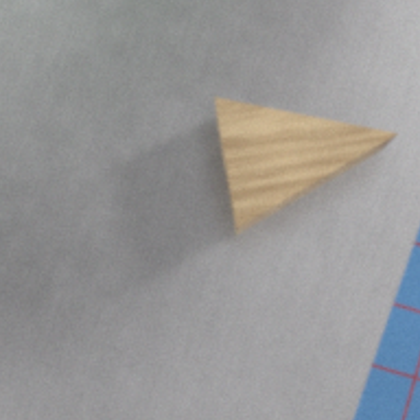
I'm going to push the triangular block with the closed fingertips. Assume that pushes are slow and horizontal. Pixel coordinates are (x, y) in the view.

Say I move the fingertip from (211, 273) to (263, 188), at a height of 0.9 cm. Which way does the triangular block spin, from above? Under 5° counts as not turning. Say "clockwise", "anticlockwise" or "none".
none
